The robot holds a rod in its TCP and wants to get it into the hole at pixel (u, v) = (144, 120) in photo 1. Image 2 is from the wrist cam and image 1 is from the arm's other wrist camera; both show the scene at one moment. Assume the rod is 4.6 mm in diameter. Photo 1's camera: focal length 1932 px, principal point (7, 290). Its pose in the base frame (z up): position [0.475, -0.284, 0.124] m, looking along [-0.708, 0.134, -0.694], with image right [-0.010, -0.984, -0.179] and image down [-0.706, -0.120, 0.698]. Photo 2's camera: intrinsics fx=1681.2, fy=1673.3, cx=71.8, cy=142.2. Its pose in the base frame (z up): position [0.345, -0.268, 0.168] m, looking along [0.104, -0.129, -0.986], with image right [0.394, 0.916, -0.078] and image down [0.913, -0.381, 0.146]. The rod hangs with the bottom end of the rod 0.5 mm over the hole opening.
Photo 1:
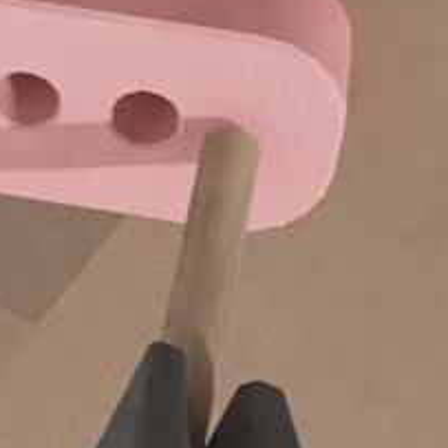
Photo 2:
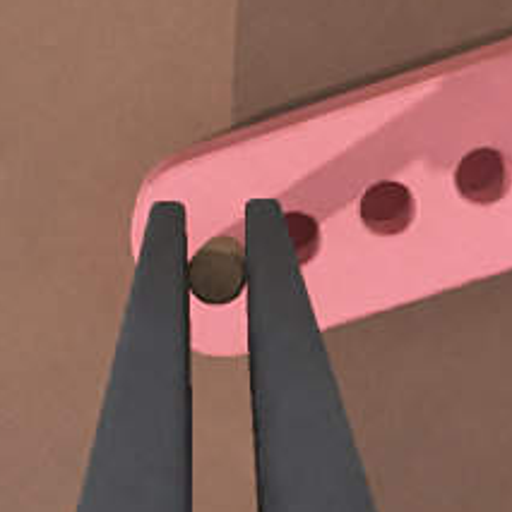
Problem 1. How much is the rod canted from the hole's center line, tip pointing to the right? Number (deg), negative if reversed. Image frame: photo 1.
2
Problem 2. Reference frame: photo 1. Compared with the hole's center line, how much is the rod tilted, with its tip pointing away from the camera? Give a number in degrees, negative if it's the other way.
-10
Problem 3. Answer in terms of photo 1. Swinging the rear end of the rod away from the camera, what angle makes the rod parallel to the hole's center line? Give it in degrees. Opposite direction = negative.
-10
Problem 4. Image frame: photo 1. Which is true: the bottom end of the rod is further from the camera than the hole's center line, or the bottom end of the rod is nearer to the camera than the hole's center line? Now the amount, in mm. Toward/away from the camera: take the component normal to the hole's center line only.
0.4 mm further
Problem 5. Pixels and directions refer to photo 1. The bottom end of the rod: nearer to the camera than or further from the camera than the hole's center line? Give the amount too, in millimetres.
0.4 mm further
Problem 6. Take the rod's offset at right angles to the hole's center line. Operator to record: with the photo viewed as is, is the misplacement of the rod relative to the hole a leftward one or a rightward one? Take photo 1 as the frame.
Rightward
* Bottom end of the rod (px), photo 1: (232, 143)
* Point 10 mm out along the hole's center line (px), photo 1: (126, 207)
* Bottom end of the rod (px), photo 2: (222, 258)
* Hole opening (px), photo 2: (293, 239)
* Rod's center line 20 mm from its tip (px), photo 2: (219, 267)
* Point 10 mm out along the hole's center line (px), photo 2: (299, 262)
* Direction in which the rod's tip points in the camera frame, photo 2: [0.10, 0.03, 0.99]
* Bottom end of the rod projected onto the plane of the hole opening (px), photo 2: (222, 257)
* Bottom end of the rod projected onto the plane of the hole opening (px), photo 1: (233, 139)
